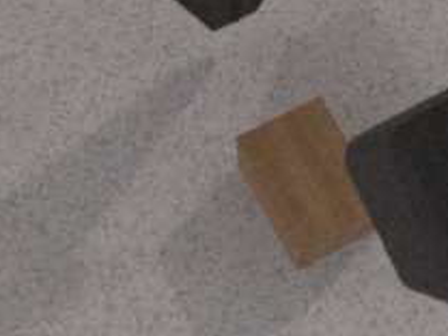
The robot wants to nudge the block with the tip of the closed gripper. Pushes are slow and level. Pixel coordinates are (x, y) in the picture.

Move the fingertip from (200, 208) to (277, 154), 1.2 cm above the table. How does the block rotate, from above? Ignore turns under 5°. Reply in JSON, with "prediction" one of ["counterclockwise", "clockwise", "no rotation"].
{"prediction": "clockwise"}
